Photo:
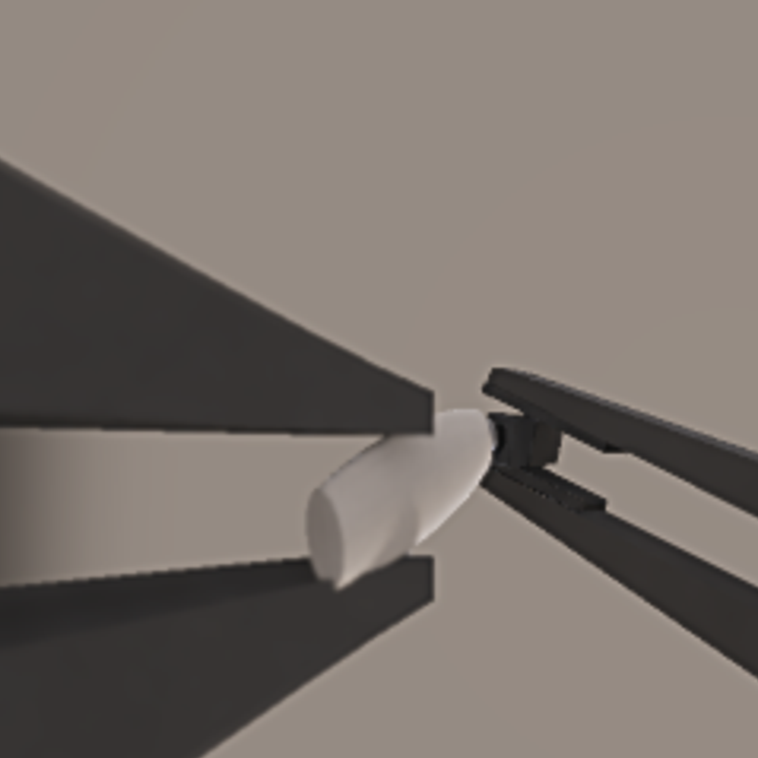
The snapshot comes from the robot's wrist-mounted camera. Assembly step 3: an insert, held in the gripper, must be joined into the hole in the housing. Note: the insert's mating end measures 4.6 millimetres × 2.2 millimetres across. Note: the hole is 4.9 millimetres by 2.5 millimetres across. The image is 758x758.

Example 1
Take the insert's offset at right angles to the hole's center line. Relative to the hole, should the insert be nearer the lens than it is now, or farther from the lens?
Farther

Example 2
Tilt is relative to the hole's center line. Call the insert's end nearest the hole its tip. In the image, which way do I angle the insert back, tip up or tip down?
Tip down

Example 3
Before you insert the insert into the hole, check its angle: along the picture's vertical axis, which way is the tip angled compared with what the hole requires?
Up

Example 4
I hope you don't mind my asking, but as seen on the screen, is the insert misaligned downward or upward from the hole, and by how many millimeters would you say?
Upward, 1 mm

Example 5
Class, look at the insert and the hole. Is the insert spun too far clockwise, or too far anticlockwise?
anticlockwise

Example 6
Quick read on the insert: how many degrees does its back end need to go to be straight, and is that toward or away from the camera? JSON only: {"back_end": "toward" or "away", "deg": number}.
{"back_end": "away", "deg": 12}

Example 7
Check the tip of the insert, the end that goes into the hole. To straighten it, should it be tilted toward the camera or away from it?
Toward the camera
